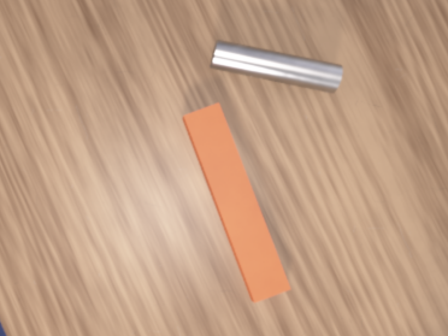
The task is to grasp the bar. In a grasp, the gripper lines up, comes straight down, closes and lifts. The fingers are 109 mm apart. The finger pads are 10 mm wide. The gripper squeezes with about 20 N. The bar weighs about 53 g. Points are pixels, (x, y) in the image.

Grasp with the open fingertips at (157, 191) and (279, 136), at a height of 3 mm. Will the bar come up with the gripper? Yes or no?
Yes
